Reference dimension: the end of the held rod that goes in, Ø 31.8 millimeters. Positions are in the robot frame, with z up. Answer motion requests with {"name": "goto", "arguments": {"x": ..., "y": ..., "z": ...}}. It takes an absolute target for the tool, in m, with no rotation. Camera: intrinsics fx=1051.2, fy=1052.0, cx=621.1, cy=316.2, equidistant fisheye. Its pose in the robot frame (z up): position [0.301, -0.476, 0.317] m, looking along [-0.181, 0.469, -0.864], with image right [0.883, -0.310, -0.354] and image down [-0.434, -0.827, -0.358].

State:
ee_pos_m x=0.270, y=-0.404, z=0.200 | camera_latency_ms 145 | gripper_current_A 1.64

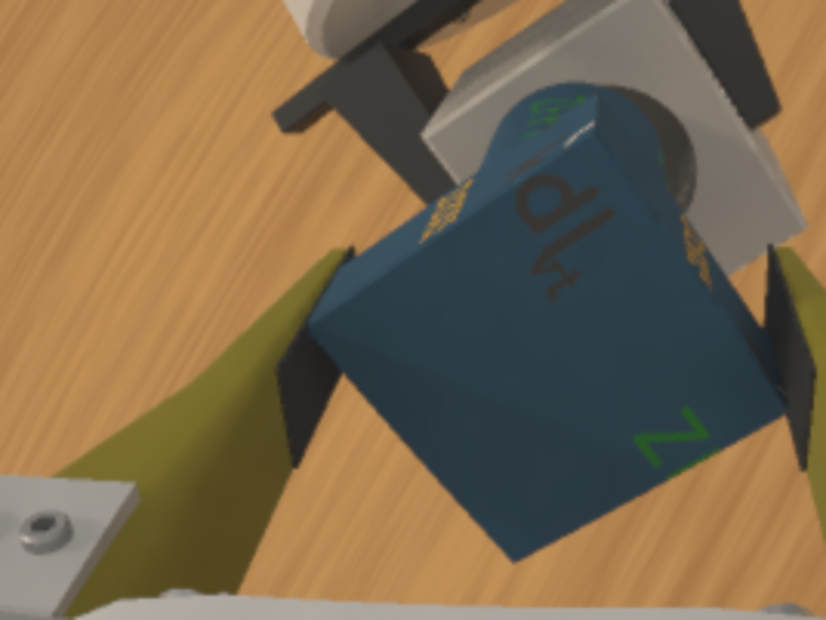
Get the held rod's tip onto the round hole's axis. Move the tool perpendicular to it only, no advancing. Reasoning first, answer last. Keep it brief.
Now at x=0.270, y=-0.404, z=0.200
Move by x=0.004, y=-0.003, z=-0.004
x: 0.270 + 0.004 = 0.274
y: -0.404 - 0.003 = -0.407
z: 0.200 - 0.004 = 0.196
Answer: {"name": "goto", "arguments": {"x": 0.274, "y": -0.407, "z": 0.196}}
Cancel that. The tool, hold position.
{"name": "goto", "arguments": {"x": 0.270, "y": -0.404, "z": 0.200}}
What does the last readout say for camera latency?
145 ms
